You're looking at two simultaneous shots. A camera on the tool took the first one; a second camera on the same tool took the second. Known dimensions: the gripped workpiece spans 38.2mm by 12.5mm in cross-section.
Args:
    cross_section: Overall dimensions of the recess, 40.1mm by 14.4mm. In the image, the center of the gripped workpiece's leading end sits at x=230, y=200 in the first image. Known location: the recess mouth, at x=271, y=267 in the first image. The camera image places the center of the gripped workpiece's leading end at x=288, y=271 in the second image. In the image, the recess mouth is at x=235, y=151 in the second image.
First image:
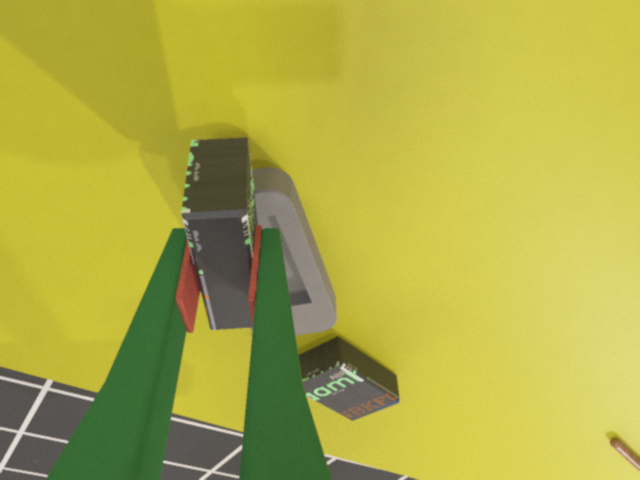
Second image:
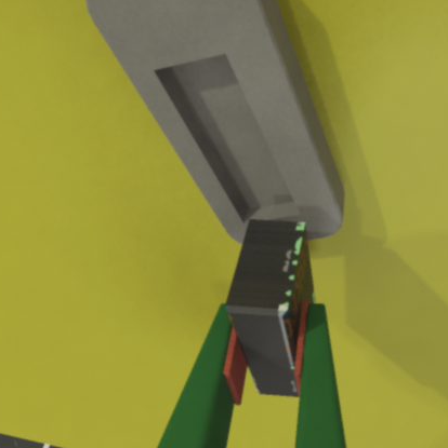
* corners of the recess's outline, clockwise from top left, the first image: x=224, y=225, x=274, y=215, x=312, y=302, x=268, y=309
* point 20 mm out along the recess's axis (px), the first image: x=268, y=323
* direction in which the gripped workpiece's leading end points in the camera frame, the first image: [-0.08, -0.72, 0.69]
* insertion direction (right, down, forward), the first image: [-0.02, -0.73, 0.68]
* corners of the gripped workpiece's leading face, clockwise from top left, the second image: x=255, y=219, x=301, y=222, x=315, y=314, x=277, y=311
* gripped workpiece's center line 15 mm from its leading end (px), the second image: x=277, y=321
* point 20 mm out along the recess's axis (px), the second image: x=218, y=219
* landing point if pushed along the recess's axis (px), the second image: x=290, y=254
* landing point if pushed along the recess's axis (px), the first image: x=232, y=185

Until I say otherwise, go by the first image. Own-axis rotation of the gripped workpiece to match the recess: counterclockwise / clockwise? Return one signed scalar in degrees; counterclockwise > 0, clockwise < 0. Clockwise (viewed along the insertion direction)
+13.5

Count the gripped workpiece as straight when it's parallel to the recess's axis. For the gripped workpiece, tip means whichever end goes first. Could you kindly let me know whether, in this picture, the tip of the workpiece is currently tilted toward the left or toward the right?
The tip is tilted toward the left.

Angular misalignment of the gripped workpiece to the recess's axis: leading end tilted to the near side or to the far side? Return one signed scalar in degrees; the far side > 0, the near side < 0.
+1.5

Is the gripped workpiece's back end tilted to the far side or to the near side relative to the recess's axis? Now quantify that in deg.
1.5° to the near side

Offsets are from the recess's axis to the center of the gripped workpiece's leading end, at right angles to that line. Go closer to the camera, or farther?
Farther.

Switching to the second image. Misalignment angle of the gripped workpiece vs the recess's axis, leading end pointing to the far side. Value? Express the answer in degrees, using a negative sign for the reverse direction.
-1.9

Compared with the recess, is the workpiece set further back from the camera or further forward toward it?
Further back

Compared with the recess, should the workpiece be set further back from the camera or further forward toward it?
Further forward

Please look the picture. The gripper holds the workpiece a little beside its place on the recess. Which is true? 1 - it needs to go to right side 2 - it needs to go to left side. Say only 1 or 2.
2

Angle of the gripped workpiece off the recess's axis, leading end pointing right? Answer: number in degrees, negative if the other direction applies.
+2.7

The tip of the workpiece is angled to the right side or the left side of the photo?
It is angled to the right side.
